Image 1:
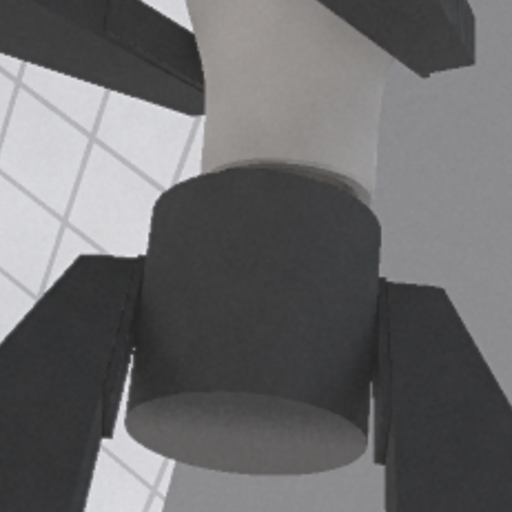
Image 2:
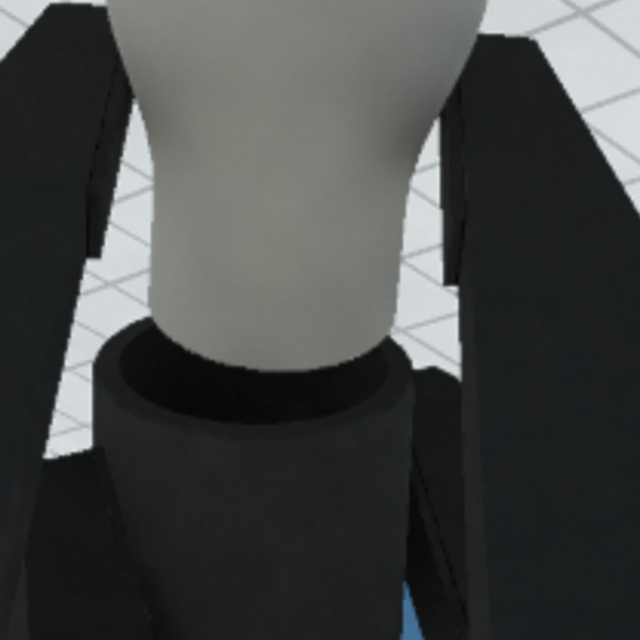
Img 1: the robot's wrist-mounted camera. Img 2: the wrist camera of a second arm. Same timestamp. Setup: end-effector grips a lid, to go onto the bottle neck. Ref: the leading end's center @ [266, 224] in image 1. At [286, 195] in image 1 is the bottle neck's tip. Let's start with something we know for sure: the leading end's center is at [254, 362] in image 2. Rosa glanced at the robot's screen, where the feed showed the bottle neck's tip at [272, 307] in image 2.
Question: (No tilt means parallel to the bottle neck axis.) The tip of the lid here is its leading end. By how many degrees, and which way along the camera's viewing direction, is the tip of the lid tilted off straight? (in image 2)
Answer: 6.3° away from the camera
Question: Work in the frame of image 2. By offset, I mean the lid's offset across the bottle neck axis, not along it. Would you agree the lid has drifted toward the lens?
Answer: Yes
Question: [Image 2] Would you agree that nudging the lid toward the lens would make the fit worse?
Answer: Yes
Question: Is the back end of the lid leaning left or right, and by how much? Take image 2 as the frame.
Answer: Right, 2.3°
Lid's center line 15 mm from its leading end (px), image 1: [254, 346]
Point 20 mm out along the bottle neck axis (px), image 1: [274, 364]
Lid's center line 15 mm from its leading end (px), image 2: [249, 529]
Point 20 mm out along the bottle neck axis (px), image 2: [257, 515]
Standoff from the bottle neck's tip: 0.0040 m
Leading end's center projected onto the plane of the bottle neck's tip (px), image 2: [257, 319]
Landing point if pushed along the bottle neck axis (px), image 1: [269, 190]
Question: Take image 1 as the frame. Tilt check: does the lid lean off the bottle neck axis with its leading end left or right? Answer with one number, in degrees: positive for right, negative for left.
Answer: 1.3
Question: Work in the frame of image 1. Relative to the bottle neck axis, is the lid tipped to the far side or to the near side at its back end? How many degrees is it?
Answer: 6.5 degrees to the near side
